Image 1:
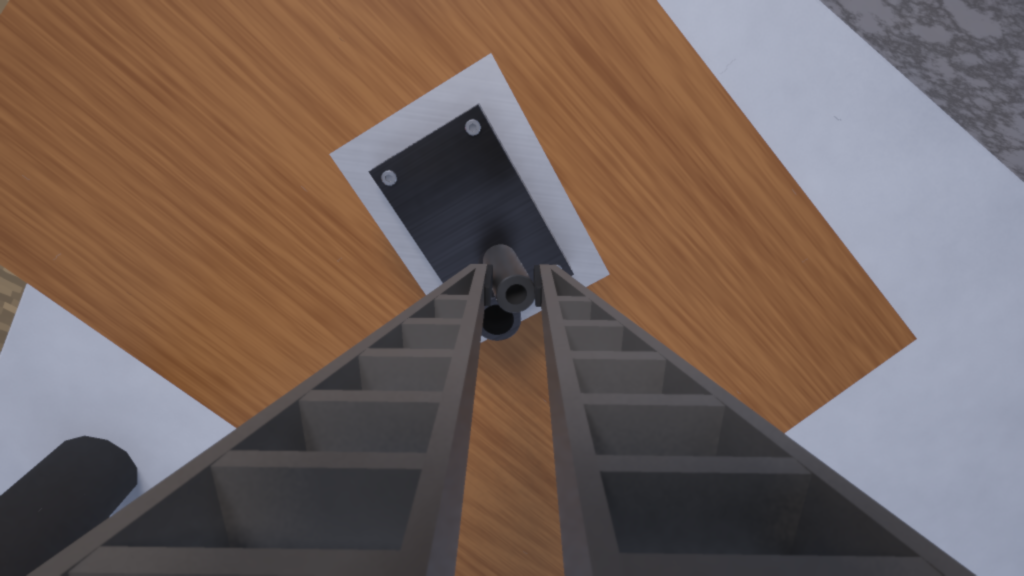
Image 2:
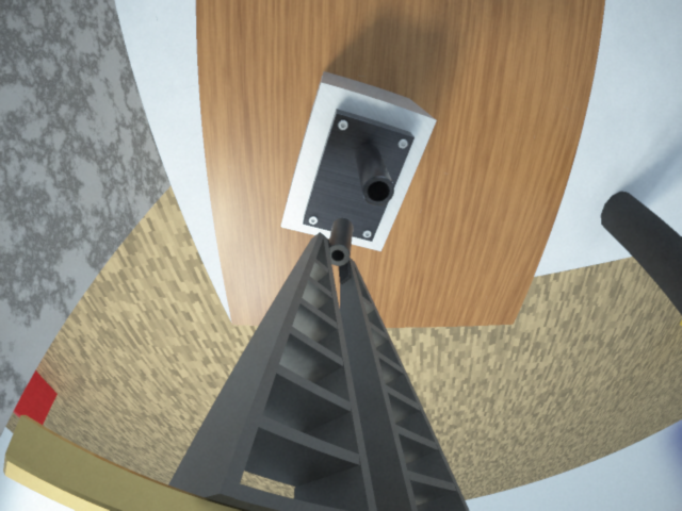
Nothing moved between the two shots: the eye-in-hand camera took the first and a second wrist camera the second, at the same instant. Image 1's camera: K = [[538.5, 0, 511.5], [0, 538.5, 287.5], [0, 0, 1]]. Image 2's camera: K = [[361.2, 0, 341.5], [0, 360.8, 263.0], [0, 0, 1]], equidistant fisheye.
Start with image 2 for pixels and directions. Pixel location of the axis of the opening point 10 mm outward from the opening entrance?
(381, 201)
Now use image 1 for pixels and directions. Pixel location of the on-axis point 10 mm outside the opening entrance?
(497, 334)
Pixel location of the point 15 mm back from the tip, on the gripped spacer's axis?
(509, 279)
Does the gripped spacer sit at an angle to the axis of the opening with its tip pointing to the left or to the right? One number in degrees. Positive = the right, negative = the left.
-8
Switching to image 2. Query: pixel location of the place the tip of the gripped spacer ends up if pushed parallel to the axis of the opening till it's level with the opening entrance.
(342, 219)
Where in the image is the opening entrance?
(378, 191)
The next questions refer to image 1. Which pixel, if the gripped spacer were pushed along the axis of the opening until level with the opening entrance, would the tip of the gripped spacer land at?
(499, 252)
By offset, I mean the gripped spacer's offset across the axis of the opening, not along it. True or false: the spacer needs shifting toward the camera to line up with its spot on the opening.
False
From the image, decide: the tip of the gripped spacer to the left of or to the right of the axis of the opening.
Right
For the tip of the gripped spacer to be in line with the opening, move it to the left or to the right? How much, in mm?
Left, 1 mm
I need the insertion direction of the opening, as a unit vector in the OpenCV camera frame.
[-0.03, -0.37, 0.93]
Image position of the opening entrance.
(497, 319)
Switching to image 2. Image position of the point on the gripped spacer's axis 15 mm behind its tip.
(339, 243)
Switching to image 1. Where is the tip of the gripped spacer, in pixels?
(500, 261)
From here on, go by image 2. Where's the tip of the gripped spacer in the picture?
(342, 227)
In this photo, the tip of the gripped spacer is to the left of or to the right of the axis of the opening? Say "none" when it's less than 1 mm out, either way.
Left
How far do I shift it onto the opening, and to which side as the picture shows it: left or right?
18 mm to the right
